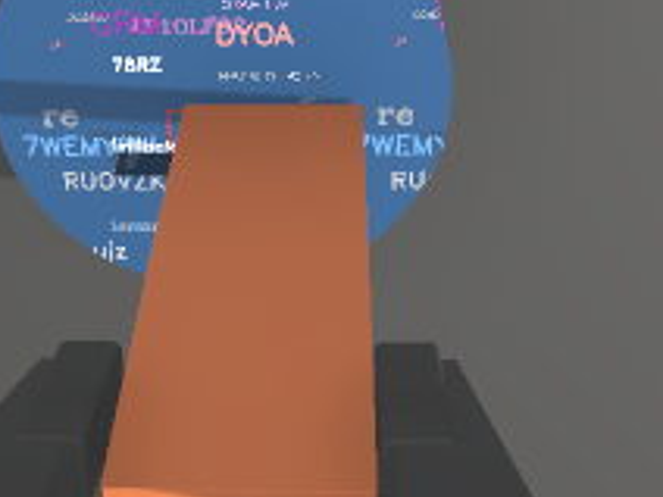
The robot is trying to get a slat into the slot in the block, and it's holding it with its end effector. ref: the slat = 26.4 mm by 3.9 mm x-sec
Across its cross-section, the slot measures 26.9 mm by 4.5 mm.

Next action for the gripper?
Move the slat 10.2 mm to the left and 10.7 mm further from the camera. Then slide it straight in.
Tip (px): (273, 116)
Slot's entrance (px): (198, 164)
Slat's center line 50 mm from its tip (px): (255, 310)
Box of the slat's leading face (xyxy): [184, 103, 362, 128]
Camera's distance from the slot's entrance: 20.3 cm
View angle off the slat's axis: 26.8°
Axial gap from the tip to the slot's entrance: 1.4 mm
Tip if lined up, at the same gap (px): (197, 168)
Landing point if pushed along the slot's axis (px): (273, 111)
